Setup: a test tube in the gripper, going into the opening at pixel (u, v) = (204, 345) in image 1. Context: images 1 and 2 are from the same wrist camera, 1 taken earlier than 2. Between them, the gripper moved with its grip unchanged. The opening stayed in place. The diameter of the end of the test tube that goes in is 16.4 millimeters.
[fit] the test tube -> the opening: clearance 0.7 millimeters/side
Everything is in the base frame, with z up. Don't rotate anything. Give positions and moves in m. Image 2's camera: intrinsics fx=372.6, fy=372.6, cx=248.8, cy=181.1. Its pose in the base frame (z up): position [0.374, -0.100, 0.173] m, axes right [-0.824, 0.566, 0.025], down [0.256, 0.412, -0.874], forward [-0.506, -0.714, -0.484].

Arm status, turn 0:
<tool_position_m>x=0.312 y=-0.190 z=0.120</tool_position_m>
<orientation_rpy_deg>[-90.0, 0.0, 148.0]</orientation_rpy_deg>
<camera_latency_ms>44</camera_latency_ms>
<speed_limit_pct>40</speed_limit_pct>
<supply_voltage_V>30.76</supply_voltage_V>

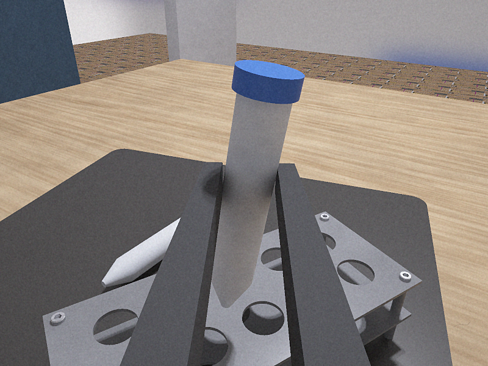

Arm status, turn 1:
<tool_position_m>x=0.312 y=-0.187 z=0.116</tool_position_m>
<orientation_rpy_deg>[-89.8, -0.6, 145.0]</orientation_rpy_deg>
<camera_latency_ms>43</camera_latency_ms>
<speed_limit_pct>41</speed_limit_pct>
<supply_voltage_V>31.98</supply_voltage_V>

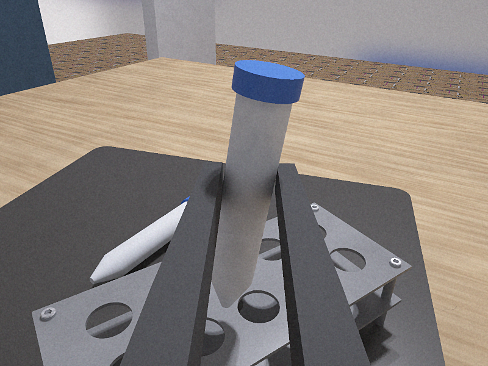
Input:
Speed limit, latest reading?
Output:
41%
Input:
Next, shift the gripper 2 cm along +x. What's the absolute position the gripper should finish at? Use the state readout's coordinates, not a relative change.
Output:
x=0.332 y=-0.187 z=0.116
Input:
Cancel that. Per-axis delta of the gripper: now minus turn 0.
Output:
x=0.000 y=0.003 z=-0.004
